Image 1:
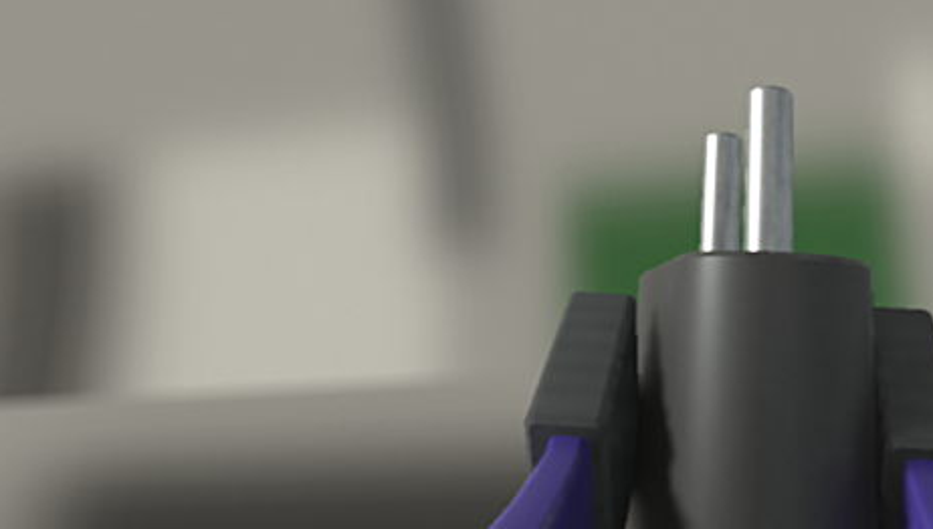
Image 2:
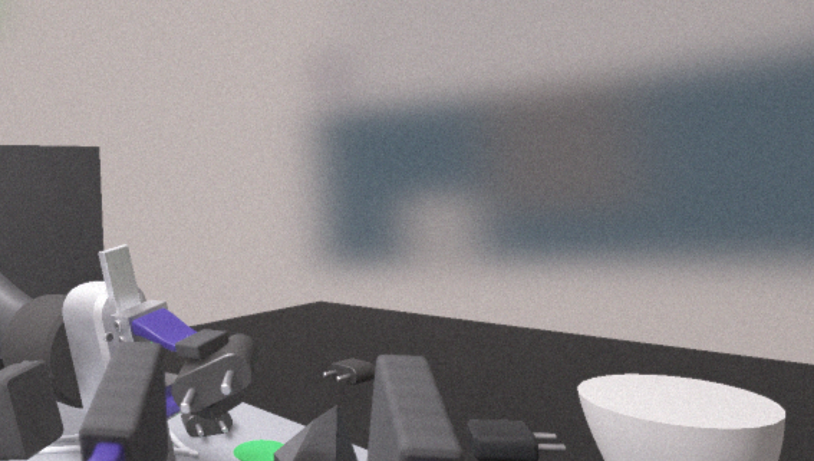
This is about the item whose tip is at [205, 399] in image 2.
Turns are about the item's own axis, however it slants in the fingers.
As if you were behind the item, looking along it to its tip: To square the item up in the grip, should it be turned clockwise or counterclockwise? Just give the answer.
Counterclockwise
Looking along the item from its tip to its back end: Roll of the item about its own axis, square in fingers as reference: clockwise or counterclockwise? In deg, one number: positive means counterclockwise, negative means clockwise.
+15
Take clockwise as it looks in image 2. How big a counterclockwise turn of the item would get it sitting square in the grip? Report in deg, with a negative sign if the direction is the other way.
-15
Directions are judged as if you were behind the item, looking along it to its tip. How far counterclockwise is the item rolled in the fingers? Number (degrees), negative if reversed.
-15
